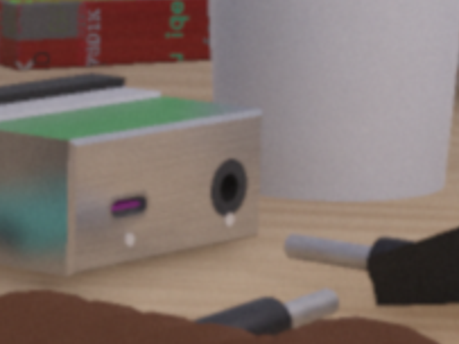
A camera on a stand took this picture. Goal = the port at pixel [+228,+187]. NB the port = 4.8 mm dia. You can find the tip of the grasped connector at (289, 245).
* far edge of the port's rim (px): (237, 189)
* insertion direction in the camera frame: [-0.73, -0.18, 0.66]
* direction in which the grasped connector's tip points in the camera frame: [-0.72, -0.18, 0.67]
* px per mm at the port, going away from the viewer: 3.8
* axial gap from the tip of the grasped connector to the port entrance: 17.5 mm
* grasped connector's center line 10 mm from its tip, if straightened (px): (340, 254)
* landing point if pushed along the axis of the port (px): (202, 231)

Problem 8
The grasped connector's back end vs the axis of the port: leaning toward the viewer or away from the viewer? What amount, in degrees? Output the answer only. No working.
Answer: 0°

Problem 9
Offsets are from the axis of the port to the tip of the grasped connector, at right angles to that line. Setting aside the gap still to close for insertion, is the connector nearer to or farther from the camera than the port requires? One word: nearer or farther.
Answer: nearer

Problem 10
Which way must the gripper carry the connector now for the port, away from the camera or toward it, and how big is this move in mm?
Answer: Away from the camera, 4.8 mm.

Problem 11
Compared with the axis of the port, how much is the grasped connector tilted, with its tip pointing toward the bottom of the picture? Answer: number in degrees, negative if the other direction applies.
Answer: 0
